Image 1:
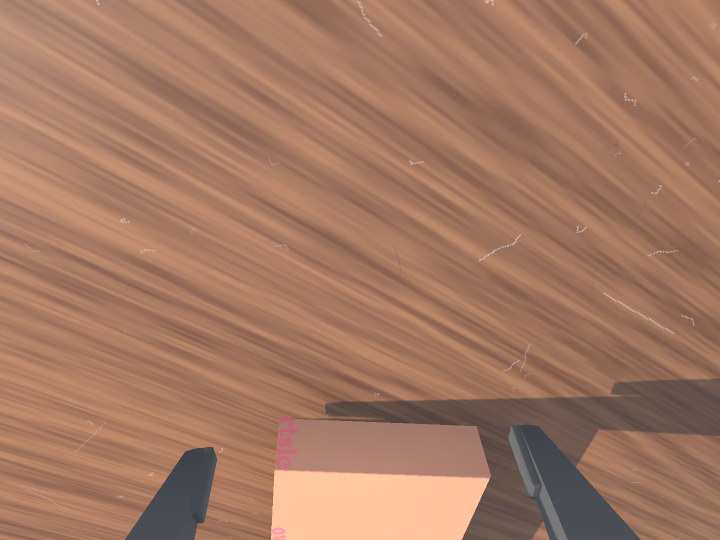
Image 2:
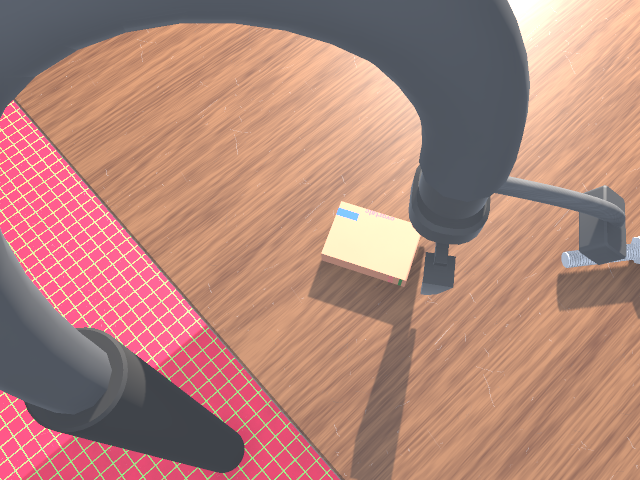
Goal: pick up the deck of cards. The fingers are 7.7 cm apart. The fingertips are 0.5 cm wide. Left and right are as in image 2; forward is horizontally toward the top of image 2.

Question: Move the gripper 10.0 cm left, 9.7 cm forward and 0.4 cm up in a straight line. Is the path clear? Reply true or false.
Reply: false
